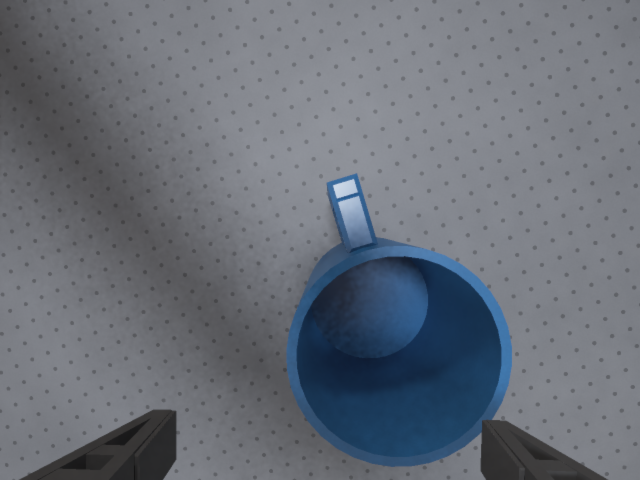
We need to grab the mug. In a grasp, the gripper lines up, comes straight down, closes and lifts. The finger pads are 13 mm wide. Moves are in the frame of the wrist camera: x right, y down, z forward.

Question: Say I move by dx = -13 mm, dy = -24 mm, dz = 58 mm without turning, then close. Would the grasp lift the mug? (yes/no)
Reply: yes
